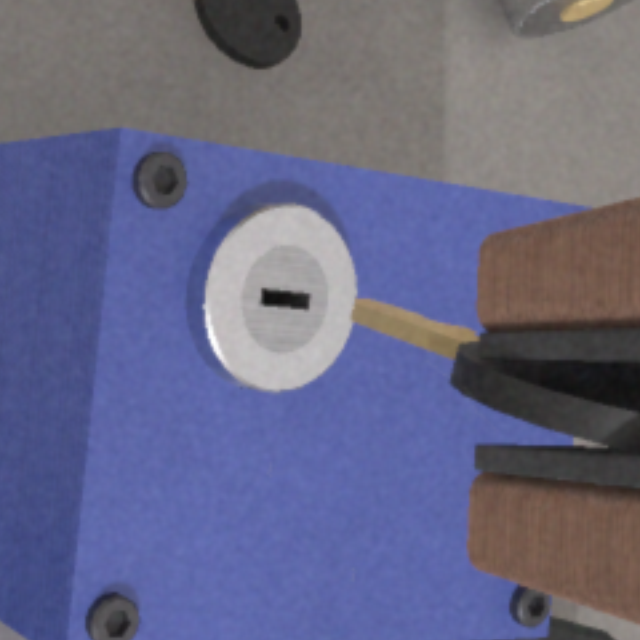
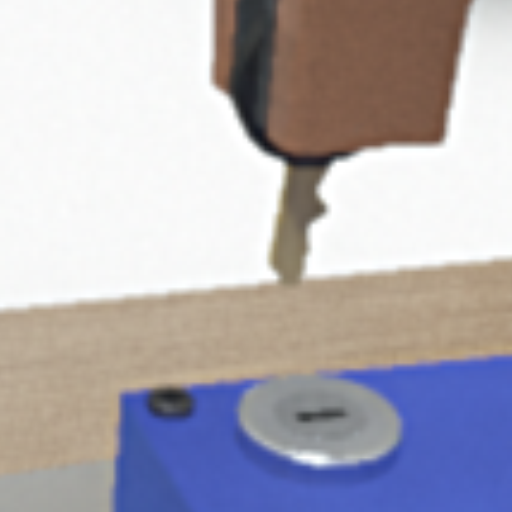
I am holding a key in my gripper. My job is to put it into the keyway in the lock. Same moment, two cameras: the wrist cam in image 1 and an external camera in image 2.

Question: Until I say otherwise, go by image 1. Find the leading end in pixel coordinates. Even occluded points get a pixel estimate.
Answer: (361, 307)
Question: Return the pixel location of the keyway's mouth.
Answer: (285, 299)
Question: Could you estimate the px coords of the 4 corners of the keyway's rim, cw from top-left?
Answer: (261, 288), (310, 293), (308, 310), (259, 305)
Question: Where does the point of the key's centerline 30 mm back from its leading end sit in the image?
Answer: (594, 391)
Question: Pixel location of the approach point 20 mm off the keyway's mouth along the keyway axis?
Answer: (402, 310)
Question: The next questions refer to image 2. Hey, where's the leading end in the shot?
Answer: (289, 282)
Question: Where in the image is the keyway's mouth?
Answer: (321, 415)
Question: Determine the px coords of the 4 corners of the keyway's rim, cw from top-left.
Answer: (293, 414), (342, 409), (348, 416), (299, 422)
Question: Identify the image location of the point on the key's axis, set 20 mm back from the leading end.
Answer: (313, 157)
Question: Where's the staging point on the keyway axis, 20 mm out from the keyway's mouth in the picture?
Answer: (338, 290)
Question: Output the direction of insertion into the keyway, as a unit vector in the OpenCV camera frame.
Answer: [-0.15, 0.80, 0.58]
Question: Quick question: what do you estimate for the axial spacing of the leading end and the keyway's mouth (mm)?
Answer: 21.9 mm
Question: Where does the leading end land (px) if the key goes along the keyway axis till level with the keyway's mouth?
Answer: (271, 421)
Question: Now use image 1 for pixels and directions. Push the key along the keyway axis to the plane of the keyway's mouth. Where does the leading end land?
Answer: (235, 295)
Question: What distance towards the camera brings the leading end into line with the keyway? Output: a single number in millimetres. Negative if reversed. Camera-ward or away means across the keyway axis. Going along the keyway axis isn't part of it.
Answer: -7.5
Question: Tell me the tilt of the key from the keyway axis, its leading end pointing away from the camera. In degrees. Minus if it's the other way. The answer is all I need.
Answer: 1.1
